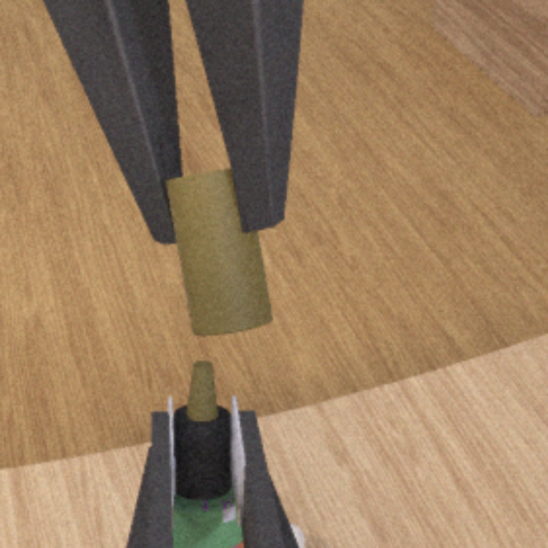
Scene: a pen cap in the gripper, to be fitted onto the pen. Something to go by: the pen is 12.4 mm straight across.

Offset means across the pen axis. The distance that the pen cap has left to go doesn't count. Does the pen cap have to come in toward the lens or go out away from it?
in
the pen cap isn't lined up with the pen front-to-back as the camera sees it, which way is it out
back, away from the camera
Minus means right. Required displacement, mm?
5.6 mm
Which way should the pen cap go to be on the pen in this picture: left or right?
left
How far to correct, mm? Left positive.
5.6 mm
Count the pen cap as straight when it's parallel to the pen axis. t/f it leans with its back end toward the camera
false
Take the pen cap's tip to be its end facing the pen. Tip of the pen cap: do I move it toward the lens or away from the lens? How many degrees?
Away from the lens, 11°
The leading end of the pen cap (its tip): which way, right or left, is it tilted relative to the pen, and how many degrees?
Right, 11°
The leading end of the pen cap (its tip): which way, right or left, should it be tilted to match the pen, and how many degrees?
Left, 11°
